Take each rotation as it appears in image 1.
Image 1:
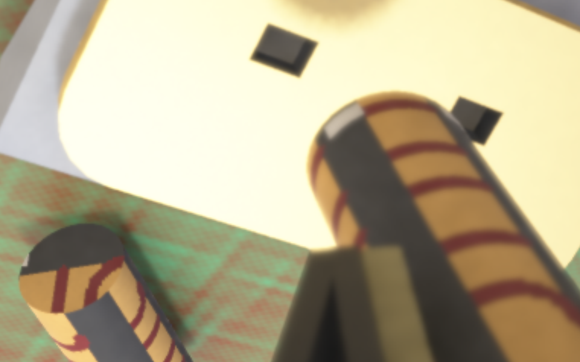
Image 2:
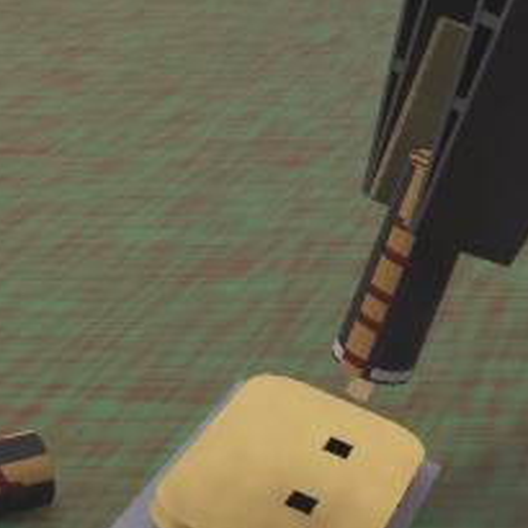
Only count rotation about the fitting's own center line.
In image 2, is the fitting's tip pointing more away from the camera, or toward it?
away

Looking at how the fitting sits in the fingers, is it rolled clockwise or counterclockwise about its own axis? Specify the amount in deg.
clockwise, 30°

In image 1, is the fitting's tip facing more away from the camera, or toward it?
away
